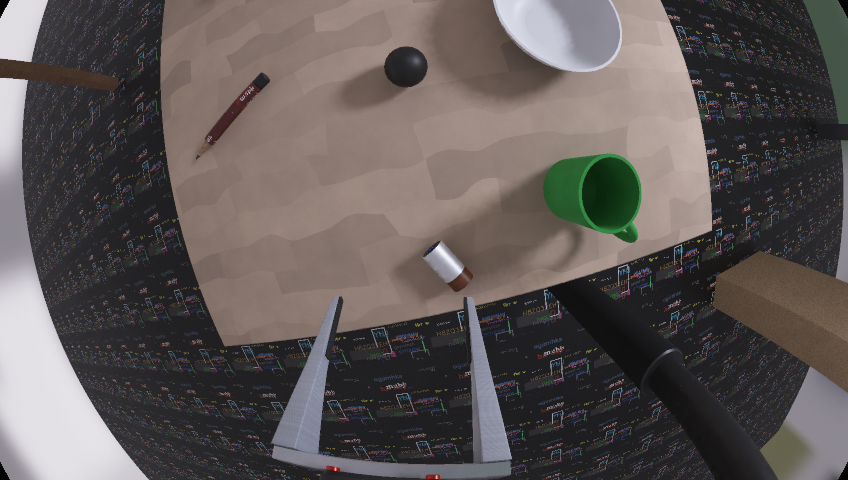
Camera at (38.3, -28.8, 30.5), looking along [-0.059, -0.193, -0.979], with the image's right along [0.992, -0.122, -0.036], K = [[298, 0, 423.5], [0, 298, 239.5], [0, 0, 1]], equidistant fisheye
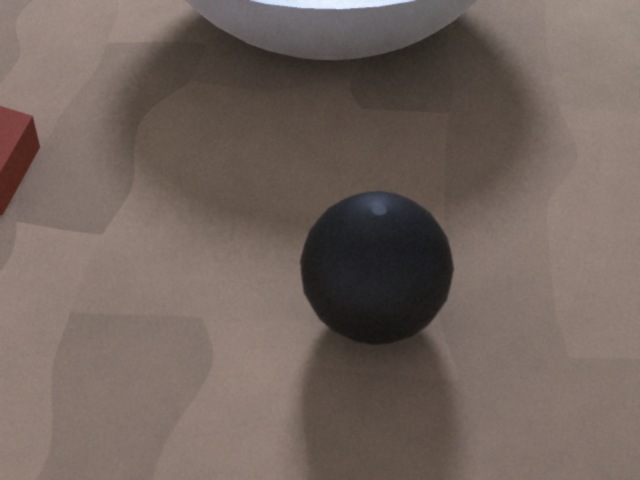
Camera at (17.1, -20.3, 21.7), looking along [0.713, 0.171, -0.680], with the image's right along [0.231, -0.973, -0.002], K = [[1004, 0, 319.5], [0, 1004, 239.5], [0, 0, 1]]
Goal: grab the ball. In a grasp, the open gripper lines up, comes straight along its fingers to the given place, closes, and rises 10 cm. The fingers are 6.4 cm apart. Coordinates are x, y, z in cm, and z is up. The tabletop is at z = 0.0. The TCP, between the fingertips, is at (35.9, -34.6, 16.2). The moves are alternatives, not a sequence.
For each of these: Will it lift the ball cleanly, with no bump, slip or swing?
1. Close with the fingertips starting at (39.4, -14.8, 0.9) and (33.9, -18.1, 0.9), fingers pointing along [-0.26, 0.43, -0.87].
Yes
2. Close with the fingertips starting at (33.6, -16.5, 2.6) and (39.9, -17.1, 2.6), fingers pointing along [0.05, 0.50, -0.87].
Yes
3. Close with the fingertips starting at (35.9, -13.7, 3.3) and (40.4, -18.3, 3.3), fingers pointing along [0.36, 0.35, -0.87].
No
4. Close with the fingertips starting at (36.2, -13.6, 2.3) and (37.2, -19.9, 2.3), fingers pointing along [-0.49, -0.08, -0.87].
Yes
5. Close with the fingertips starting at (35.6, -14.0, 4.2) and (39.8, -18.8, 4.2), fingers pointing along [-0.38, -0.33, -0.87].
No
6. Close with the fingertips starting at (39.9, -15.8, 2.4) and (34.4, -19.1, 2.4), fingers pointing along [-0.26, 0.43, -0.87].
Yes
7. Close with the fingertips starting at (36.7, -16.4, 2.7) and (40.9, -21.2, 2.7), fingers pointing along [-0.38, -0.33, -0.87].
No
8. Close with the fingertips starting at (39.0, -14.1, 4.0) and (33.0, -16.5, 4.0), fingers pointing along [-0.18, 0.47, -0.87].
No
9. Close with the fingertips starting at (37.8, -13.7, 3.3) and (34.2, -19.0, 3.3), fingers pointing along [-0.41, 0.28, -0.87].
No
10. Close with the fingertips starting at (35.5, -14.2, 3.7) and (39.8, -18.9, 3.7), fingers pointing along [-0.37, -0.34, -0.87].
No
